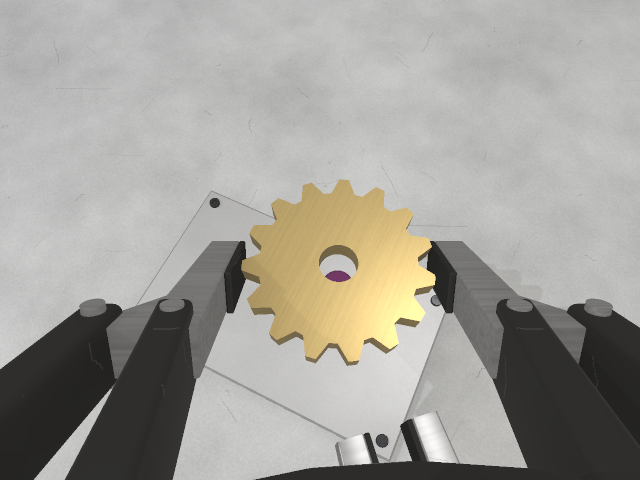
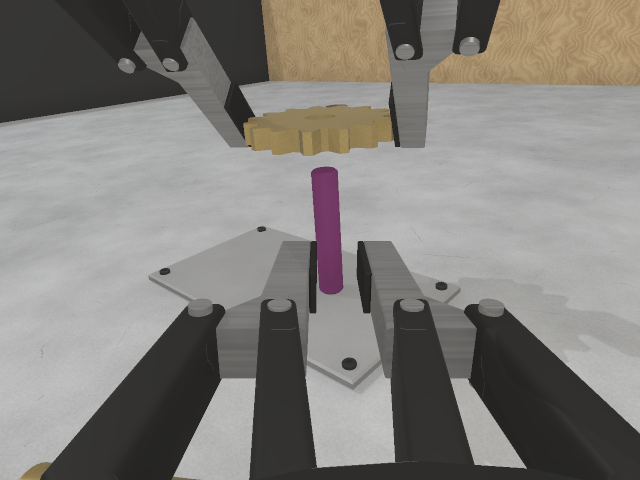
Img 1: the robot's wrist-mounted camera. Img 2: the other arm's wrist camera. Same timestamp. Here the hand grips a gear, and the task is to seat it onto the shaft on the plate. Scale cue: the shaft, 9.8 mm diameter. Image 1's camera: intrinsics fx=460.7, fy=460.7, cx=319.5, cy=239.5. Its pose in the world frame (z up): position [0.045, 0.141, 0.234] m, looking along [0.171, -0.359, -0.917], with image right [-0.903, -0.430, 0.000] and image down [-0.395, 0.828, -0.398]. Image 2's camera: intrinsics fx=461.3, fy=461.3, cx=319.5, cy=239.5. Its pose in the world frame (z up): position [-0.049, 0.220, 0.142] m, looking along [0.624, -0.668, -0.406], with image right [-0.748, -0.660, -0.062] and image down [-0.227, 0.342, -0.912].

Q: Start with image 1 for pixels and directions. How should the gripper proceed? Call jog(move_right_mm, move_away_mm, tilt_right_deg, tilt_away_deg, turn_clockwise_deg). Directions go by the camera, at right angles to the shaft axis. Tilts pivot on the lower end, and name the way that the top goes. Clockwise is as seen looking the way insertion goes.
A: jog(0.5, 0.1, 0, 0, 0)
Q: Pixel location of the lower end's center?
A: (337, 271)
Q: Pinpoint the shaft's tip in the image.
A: (337, 284)
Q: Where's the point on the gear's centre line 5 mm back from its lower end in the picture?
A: (338, 265)
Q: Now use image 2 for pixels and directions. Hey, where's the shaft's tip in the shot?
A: (324, 169)
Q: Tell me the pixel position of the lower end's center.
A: (320, 137)
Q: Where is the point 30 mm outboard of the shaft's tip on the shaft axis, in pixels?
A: (318, 82)
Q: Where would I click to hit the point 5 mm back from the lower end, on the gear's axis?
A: (320, 123)
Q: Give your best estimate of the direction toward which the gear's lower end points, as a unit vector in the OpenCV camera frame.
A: [0.06, 0.91, 0.41]
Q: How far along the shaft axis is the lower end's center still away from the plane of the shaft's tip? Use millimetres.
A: 11.6 mm
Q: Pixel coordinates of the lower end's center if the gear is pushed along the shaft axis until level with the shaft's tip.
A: (322, 169)
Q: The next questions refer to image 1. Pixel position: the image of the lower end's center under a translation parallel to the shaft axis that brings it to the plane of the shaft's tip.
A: (336, 284)
